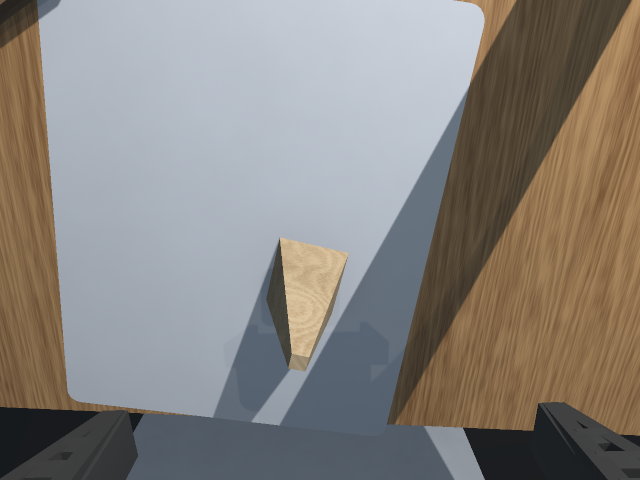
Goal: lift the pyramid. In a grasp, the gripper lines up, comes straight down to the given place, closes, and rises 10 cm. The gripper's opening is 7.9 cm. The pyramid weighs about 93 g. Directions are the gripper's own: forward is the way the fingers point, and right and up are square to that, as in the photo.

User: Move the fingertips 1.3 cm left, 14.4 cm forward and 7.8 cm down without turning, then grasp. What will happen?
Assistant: It's held firmly, and lifts cleanly.
